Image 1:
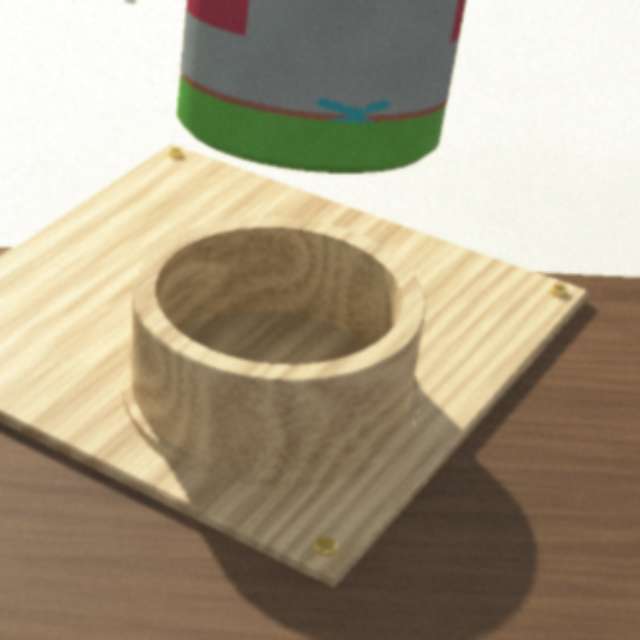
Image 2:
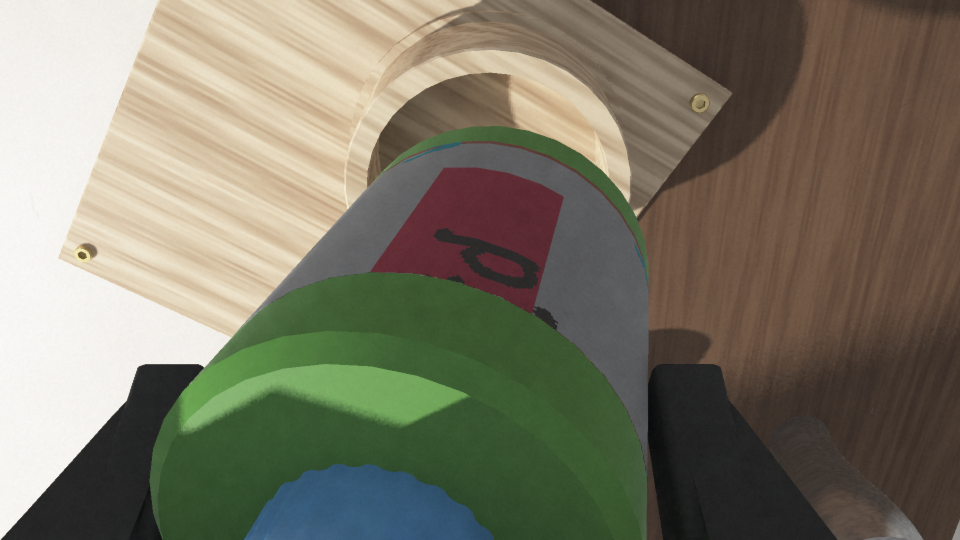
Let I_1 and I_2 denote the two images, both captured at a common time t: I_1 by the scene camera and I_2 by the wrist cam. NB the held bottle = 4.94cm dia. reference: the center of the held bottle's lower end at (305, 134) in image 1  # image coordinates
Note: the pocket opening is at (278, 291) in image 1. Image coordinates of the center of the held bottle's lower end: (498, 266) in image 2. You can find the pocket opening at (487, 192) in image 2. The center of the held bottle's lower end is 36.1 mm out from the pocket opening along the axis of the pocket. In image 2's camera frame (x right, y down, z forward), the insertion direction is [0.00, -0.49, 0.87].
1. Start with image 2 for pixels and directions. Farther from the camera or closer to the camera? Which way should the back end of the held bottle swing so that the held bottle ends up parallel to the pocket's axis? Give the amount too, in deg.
3 deg farther
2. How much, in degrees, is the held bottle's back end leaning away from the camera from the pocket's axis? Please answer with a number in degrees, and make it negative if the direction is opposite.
-3
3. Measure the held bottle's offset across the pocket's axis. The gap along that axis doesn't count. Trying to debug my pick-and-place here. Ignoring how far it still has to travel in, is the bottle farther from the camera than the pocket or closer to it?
Closer
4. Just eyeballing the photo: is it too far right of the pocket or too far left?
It's too far right.
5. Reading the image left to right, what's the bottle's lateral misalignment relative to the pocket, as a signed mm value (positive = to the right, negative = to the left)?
+1 mm
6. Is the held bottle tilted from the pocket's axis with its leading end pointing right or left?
right
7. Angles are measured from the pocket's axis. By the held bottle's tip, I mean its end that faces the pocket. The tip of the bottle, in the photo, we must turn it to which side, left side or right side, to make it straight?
left
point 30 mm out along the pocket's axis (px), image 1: (290, 159)
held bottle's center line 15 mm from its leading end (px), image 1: (317, 53)
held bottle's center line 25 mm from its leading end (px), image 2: (467, 343)
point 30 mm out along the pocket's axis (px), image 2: (489, 261)
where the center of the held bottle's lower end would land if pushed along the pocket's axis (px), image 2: (494, 182)
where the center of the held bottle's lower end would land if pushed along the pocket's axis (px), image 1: (290, 295)
